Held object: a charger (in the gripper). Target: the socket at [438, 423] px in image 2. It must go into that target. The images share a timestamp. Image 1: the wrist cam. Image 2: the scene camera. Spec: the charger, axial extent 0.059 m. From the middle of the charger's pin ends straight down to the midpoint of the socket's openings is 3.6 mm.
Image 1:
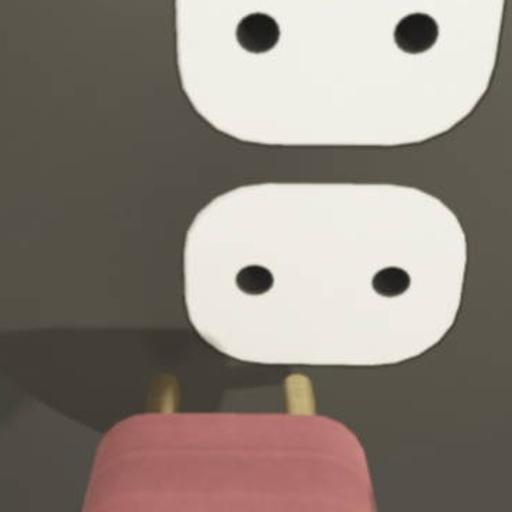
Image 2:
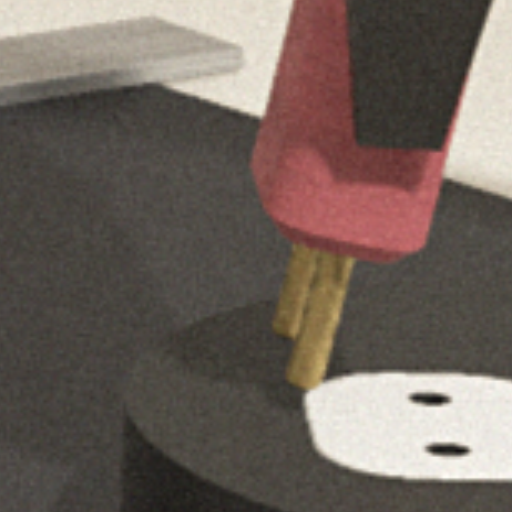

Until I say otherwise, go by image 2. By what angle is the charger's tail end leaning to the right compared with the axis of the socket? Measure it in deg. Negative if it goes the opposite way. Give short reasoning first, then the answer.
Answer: Tip at [294, 359]
20 mm back along its center line: [335, 206]
If it were straight, that would be at [302, 202]
The difference has a component of 33.2 px to the right
At about 8.33 px/mm, that's 33.2 / 8.33 = 4.0 mm
Its tail end leans asin(4.0 / 20) = 12° that way, so its tip points to the left
=> 12

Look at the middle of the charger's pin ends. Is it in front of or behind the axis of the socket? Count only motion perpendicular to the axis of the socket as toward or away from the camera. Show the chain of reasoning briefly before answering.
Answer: Image 2: tip at [294, 359], socket at [438, 423]
Image 1: tip at [231, 385], socket at [322, 281]
Let g be the gap along the axis, d the offset away from image 2's camera, and s the offset to the right in image 2
s ≈ -17.6 mm
In image 2 it looks 6.7 mm out along the axis: 0.95 g + 0.32 d + 0.01 s = 6.7
In image 1 it looks -15.1 mm across the axis (right is positive): -0.96 d + 0.26 s = -15.1
Solving: g = 3.5 mm, d = 11.0 mm
=> behind

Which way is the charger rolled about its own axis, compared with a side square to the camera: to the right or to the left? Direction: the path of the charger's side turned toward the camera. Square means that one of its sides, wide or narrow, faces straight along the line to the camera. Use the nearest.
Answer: right

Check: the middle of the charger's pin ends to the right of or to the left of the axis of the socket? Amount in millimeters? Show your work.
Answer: Tip at [294, 359], socket at [438, 423]
Gap along the axis ≈ 3.6 mm
Pushed straight in, it lands at [293, 387]
Its miss has a component of 146.6 px to the left
Scale that way ≈ 8.34 px/mm
Offset = 146.6 / 8.34 = 17.6 mm
=> left, 17.6 mm

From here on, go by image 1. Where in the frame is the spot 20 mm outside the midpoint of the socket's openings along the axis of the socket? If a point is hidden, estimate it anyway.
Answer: [337, 389]

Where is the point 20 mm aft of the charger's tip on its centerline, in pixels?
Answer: [230, 482]

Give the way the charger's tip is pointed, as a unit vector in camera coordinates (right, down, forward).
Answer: [0.03, -0.24, 0.97]

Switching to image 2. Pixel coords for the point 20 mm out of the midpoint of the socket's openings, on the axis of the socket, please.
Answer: [447, 263]

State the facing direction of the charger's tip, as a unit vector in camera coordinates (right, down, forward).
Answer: [-0.23, 0.94, 0.25]

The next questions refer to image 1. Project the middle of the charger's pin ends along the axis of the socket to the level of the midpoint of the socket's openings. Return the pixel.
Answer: [231, 367]
